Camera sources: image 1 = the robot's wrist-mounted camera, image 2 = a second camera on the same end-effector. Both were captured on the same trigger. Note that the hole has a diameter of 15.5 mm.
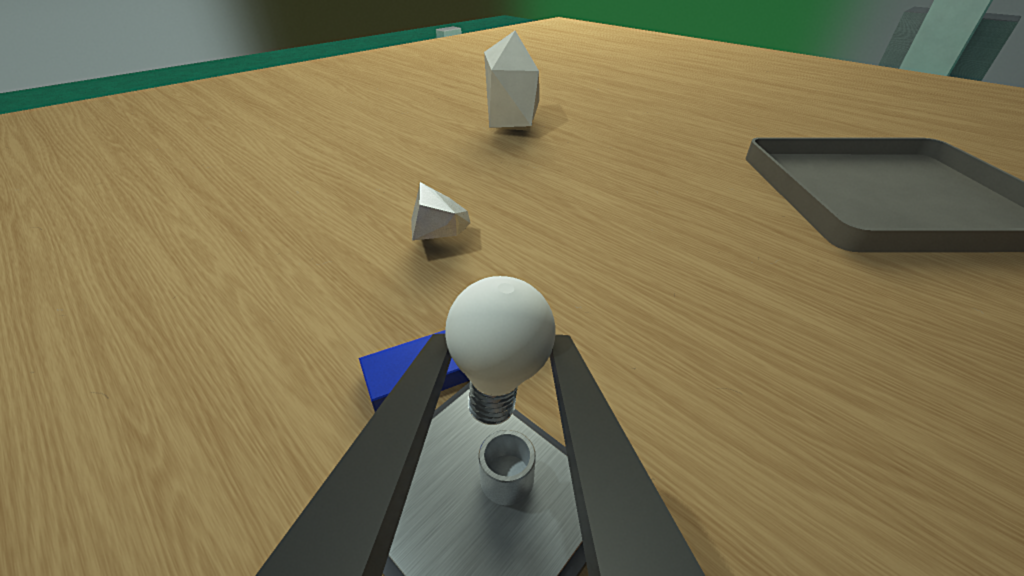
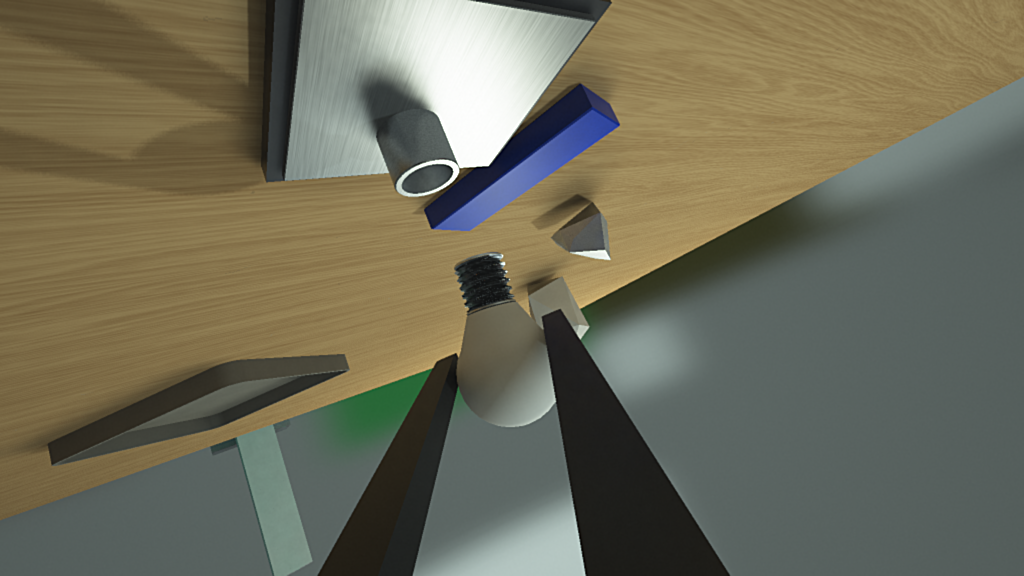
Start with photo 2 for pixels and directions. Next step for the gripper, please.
Swing the grasped part's rear end 5.4° right and 2.7° closer to the camera, pivoting on its leading end. Move the grasped part 4.4 mm left and 1.9 mm farther from the camera. Then guide it straight in.
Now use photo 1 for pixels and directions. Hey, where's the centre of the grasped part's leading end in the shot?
(491, 406)
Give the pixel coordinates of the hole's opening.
(507, 454)
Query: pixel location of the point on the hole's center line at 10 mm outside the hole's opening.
(507, 437)
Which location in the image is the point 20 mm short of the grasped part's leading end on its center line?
(496, 359)
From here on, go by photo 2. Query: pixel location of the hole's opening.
(428, 179)
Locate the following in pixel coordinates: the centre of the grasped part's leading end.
(477, 260)
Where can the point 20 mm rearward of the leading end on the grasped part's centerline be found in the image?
(498, 331)
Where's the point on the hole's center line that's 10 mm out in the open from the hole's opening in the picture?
(440, 210)
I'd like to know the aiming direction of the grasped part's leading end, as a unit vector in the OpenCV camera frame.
[-0.29, -0.95, 0.14]
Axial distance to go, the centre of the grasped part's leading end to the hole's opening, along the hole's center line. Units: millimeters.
28.0 mm
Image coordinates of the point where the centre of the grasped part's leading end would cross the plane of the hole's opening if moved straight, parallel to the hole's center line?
(441, 170)
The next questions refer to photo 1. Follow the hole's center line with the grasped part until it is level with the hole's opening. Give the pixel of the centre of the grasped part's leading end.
(493, 456)
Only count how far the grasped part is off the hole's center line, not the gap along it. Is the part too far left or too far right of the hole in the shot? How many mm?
Left, 4.7 mm
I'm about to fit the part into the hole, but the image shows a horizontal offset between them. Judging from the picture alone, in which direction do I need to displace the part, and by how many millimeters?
Right, 4.7 mm.
